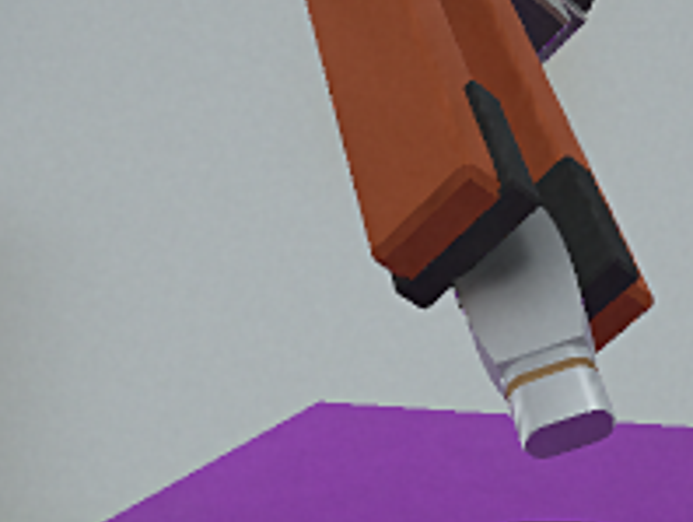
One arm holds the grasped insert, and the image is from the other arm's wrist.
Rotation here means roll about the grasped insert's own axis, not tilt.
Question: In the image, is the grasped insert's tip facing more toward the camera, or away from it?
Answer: Toward
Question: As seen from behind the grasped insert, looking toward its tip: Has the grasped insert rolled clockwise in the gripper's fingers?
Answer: No
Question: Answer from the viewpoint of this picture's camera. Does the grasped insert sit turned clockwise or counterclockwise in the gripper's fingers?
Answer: Clockwise
